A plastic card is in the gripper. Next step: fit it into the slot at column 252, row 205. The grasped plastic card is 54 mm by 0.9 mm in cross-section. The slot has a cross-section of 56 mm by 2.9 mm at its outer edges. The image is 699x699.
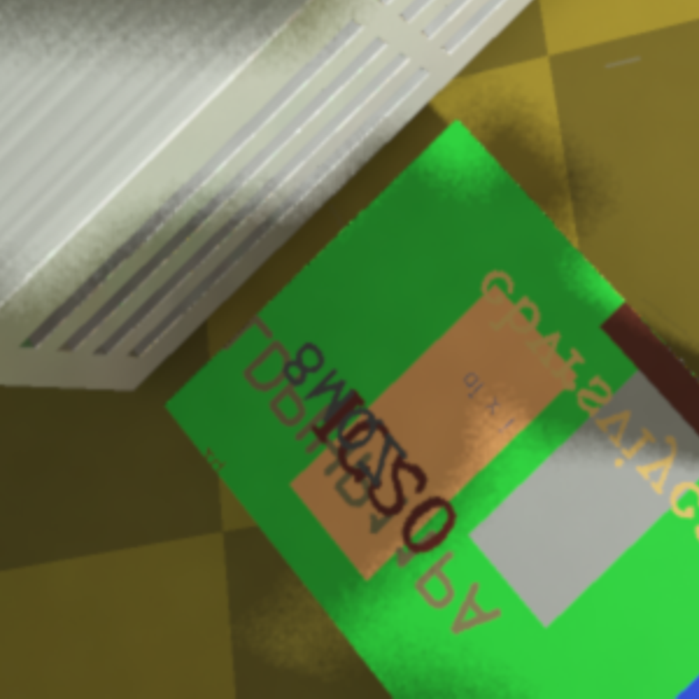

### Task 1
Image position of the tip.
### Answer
[310, 262]

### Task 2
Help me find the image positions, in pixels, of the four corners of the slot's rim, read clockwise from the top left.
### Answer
[93, 353], [399, 53], [409, 59], [107, 354]

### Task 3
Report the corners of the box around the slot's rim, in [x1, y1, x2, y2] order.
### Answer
[93, 53, 409, 354]

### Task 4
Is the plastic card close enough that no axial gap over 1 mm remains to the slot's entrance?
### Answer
No

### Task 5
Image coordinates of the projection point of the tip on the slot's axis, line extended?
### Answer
[294, 258]

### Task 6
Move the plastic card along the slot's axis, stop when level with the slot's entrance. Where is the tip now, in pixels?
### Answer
[269, 210]

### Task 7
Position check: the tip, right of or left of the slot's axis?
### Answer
Right

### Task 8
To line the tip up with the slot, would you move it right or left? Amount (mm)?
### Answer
1.4 mm left

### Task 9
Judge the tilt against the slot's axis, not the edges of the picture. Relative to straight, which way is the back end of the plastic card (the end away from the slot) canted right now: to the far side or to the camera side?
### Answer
Far side

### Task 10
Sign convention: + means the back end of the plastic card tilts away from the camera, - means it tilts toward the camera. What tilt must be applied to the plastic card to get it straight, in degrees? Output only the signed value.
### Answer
-5

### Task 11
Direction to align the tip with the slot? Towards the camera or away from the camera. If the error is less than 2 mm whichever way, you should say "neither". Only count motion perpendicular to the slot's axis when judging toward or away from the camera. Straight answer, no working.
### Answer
Towards

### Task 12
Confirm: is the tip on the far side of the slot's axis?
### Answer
Yes

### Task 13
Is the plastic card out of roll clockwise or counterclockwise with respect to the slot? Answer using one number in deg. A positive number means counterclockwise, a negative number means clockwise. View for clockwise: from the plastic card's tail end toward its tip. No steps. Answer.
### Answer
0

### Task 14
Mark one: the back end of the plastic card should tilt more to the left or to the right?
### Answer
left
